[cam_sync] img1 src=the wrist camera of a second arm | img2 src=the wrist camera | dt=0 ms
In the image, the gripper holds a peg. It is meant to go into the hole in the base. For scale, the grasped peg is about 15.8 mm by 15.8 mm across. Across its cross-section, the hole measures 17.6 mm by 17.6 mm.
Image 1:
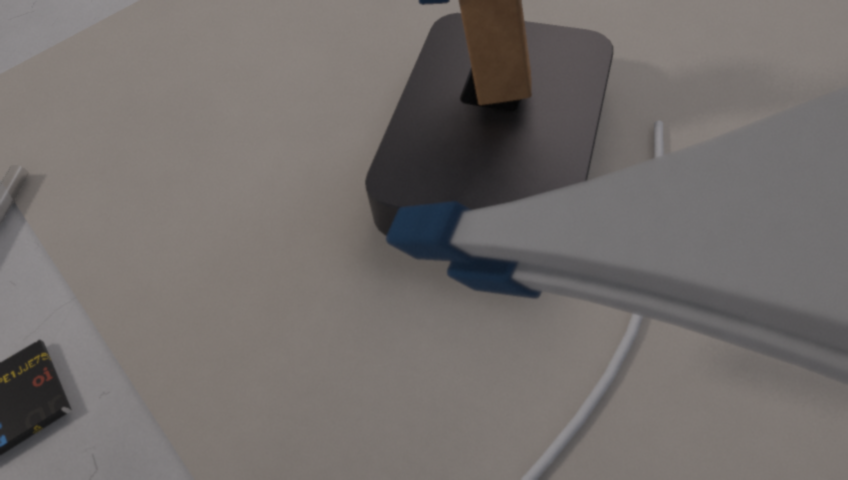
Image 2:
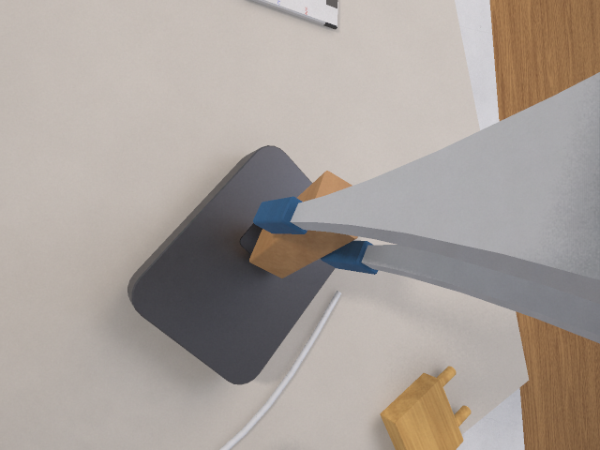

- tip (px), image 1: x=505, y=87
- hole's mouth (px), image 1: x=494, y=86
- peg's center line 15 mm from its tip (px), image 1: x=497, y=41
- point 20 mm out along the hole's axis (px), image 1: x=496, y=34
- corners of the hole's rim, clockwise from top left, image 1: x=474, y=63, x=528, y=71, x=516, y=111, x=459, y=101
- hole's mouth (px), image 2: x=267, y=240
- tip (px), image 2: x=273, y=253
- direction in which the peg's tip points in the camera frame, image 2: [-0.42, 0.32, 0.85]
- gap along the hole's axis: 3 mm
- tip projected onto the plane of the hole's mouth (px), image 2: x=269, y=253
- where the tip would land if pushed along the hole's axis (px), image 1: x=504, y=96
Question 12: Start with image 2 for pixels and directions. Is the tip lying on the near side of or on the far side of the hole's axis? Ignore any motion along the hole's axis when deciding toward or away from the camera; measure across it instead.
far side
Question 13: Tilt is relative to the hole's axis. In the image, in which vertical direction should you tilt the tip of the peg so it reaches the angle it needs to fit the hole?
Up
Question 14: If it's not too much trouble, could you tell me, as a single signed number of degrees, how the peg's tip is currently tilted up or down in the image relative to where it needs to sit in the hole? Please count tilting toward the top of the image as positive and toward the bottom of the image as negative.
-18°
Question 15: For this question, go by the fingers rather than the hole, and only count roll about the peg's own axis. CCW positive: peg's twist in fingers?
-4°
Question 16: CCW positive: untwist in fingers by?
+4°
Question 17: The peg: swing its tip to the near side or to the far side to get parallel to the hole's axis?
near side
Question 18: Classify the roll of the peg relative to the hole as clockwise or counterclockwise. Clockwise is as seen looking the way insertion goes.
counterclockwise
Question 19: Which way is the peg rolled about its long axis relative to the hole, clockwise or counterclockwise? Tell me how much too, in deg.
counterclockwise, 13°
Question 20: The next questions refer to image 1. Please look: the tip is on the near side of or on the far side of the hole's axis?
near side
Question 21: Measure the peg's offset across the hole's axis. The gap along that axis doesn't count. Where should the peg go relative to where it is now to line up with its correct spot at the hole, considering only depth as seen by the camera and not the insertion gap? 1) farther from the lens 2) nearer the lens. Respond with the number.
1
